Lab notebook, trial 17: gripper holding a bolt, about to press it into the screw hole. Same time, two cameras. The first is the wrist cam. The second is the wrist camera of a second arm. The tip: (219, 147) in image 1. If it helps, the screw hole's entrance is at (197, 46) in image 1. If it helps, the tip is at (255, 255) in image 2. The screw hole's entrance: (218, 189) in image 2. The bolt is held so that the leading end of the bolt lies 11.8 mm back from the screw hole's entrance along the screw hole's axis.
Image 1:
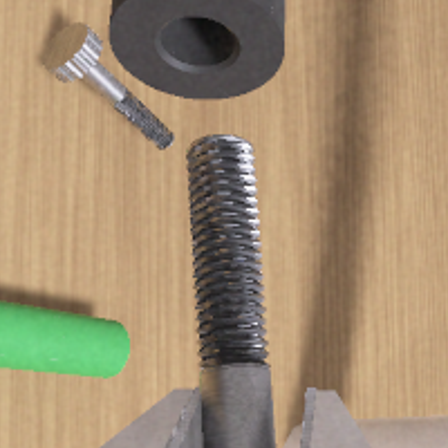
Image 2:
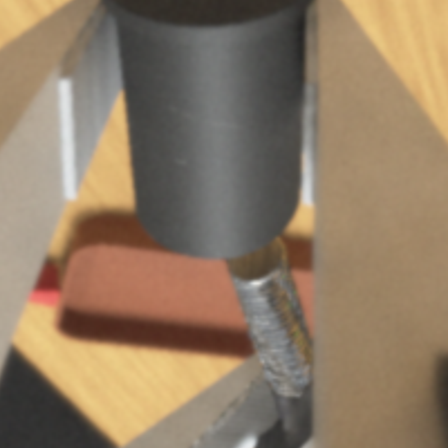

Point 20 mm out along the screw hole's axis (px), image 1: (189, 191)
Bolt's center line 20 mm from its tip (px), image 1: (230, 314)
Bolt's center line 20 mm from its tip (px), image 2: (284, 344)
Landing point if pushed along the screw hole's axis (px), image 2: (255, 191)
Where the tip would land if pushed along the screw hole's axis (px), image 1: (223, 66)

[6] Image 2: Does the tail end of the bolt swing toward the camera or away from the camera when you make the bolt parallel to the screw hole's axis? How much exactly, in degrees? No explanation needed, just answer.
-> 1° toward

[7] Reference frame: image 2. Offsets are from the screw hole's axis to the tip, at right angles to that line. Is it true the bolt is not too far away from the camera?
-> Yes

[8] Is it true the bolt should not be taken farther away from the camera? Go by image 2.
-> No

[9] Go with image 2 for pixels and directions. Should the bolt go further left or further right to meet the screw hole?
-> left

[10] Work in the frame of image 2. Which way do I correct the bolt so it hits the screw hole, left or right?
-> left
